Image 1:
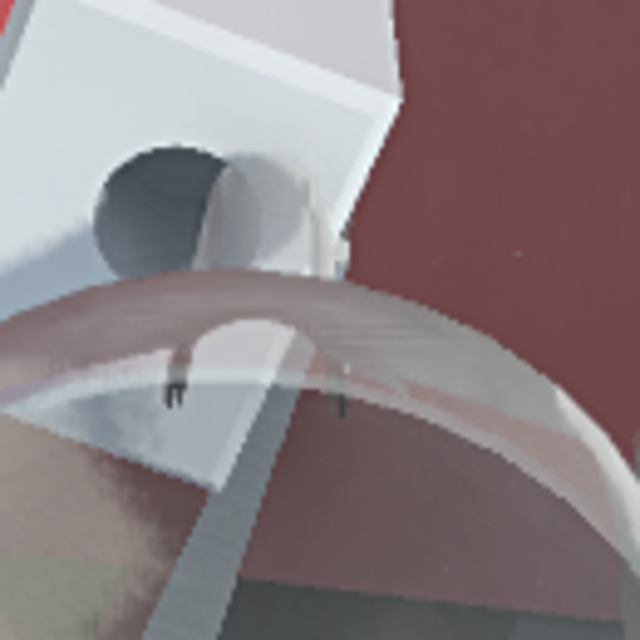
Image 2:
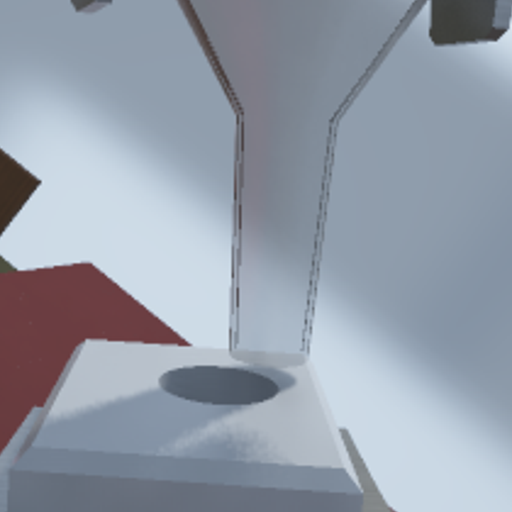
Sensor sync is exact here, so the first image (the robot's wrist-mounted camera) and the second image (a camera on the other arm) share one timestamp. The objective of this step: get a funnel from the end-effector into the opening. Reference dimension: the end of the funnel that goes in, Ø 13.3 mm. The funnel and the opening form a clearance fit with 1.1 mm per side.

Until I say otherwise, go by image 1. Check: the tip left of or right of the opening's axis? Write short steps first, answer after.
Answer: Tip at [268, 206], opening at [177, 224]
Gap along the axis ≈ 2.5 mm
Pushed straight in, it lands at [269, 194]
Its miss has a component of 87.5 px right
Scale that way ≈ 10.99 px/mm
Offset = 87.5 / 10.99 = 8.0 mm
Answer: Right
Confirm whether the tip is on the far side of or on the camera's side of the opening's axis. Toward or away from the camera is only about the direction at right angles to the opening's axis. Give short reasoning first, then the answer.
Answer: Image 1: tip at [268, 206], opening at [177, 224]
Image 2: tip at [268, 355], opening at [218, 384]
Let g be the gap along the axis, d the offset away from image 1's camera, and s the offset to the right in image 1
s ≈ 8.0 mm
In image 1 it looks -3.0 mm out along the axis: 0.43 g + 0.9 d - 0.05 s = -3.0
In image 2 it looks 4.3 mm out along the axis: 0.95 g - 0.3 d + 0.09 s = 4.3
Solving: g = 2.5 mm, d = -4.1 mm
Answer: Camera's side
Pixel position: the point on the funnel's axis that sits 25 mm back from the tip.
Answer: [259, 345]
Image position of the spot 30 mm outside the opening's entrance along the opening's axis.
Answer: [147, 396]
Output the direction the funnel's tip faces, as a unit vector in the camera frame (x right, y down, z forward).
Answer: [0.04, -0.31, 0.95]
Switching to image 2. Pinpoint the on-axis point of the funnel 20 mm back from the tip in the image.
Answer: [280, 208]
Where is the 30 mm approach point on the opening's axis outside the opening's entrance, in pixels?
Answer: [235, 150]
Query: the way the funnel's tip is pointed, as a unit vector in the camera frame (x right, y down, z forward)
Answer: [-0.07, 0.99, 0.13]
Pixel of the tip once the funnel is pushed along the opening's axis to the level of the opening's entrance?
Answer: [267, 373]
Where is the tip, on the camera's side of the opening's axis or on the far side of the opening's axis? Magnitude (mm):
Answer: 6.4 mm to the far side
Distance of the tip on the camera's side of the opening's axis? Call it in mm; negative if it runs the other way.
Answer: -6.4
